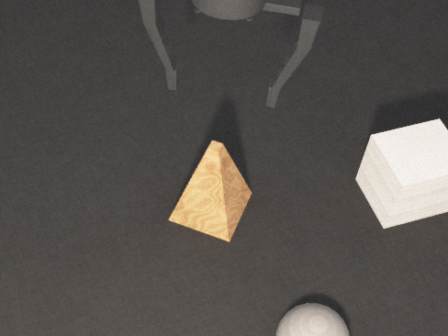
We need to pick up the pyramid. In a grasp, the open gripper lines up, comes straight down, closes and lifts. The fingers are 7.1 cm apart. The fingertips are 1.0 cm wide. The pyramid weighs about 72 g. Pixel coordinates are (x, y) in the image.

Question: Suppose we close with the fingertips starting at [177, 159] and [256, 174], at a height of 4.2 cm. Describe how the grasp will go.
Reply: It's held firmly, and lifts cleanly.
